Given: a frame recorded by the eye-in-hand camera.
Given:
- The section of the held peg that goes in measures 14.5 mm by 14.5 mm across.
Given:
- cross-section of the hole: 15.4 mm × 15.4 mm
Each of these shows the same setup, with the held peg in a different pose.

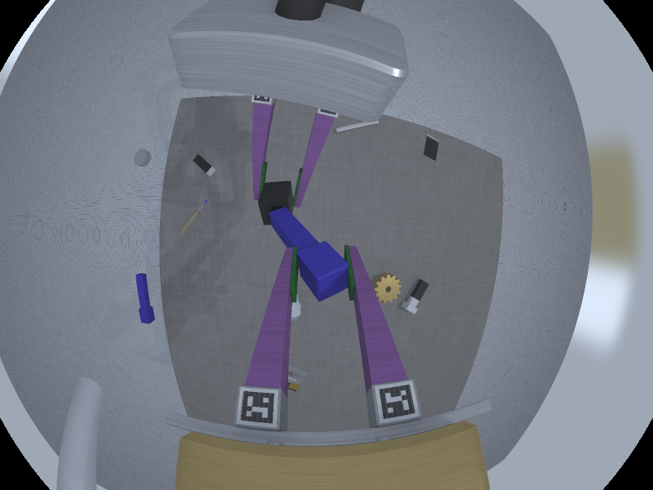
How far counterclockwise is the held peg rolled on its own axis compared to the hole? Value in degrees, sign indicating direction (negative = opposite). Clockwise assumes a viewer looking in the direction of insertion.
-1
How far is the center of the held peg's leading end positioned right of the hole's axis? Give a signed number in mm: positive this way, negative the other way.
3.3
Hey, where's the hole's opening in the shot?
(275, 213)
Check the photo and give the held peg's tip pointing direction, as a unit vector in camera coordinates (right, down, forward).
[-0.51, -0.53, 0.68]

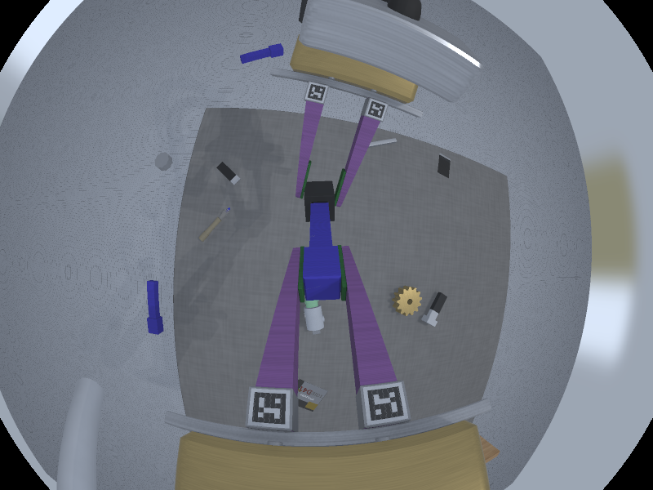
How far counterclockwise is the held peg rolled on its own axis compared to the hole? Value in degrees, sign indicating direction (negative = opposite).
0
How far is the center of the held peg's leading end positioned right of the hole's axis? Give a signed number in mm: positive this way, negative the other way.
0.0
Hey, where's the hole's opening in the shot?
(319, 209)
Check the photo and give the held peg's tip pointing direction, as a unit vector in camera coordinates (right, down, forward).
[-0.04, -0.63, 0.78]

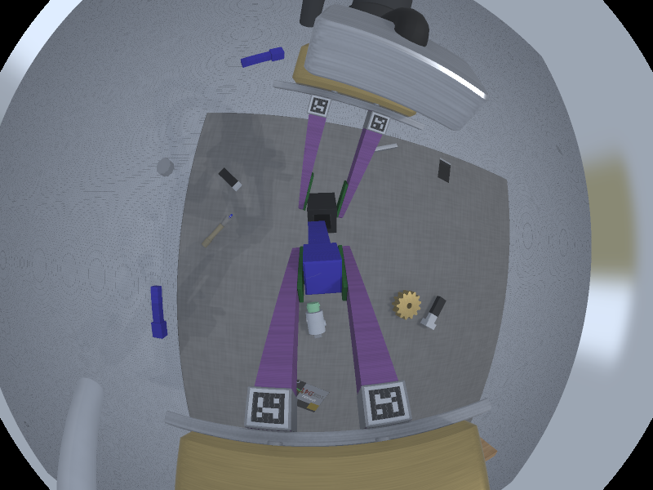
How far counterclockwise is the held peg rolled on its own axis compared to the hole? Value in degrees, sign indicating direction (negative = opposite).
0
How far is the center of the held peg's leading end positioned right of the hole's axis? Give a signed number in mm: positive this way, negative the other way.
-5.2
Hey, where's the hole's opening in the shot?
(322, 221)
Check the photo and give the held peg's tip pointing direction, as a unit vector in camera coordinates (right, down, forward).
[-0.08, -0.37, 0.93]

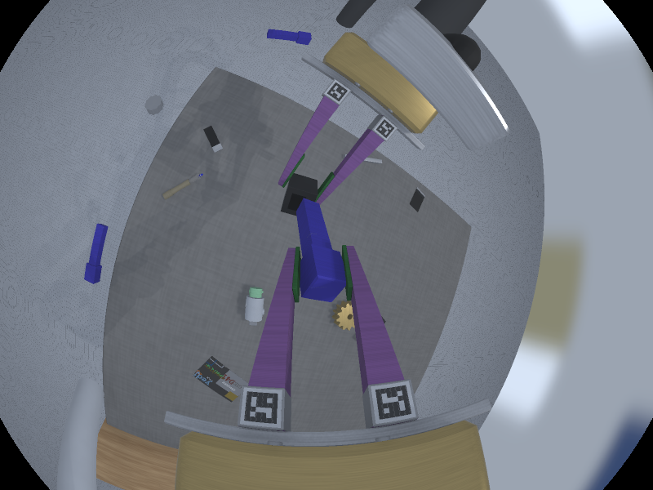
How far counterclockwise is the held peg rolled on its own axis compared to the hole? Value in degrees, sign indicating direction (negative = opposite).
-8
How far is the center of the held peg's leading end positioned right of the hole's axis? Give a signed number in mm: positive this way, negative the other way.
7.8
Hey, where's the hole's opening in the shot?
(298, 203)
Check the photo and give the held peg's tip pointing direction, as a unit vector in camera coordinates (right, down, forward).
[-0.18, -0.66, 0.73]

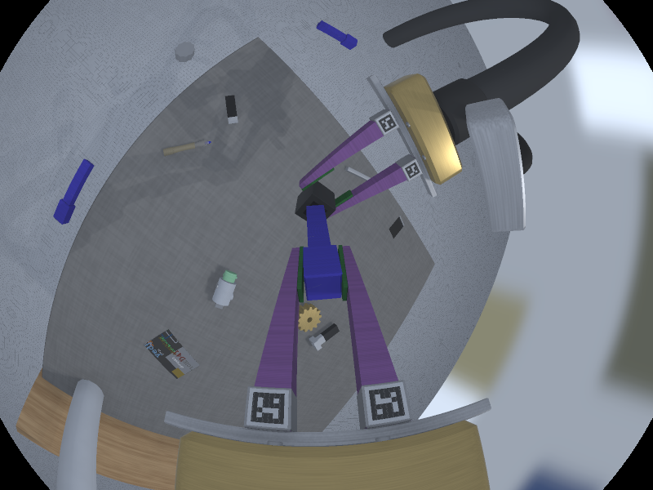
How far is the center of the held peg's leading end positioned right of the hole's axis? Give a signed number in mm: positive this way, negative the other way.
0.2
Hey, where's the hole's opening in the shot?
(315, 211)
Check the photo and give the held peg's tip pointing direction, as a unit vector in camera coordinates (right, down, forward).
[-0.09, -0.60, 0.80]

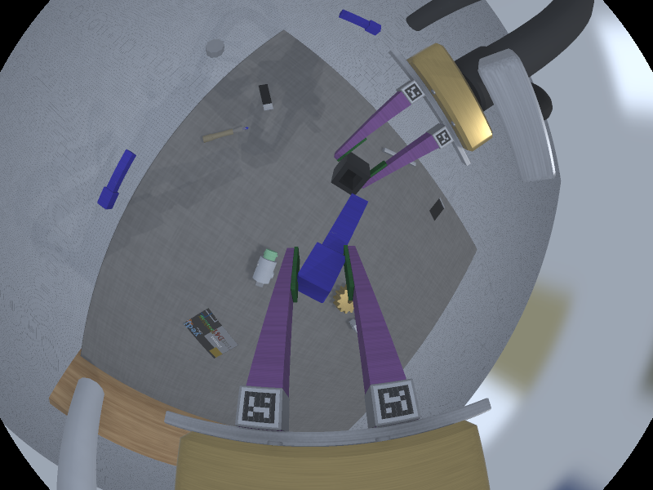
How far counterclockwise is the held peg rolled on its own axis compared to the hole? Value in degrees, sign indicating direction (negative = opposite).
16
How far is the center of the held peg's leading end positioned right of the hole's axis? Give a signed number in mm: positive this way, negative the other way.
6.7
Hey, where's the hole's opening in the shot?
(350, 179)
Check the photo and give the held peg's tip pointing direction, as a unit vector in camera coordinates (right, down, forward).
[0.40, -0.69, 0.60]

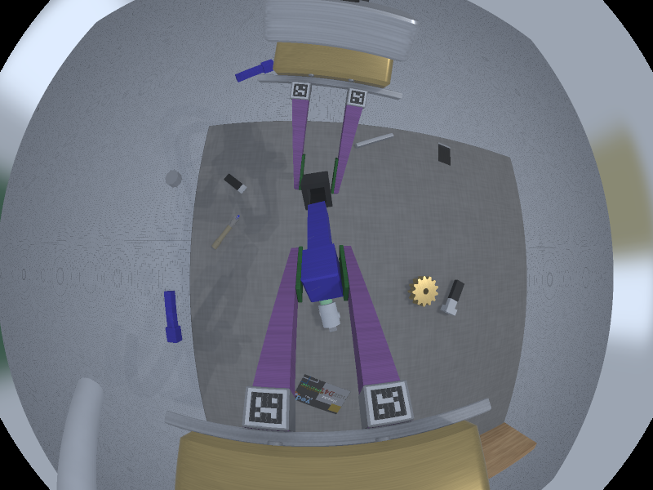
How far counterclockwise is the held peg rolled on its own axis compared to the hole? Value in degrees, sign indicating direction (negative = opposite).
5
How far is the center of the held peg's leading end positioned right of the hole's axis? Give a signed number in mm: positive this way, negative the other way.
1.2
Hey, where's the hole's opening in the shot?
(316, 196)
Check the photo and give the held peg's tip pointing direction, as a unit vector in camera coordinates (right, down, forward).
[-0.06, -0.63, 0.77]
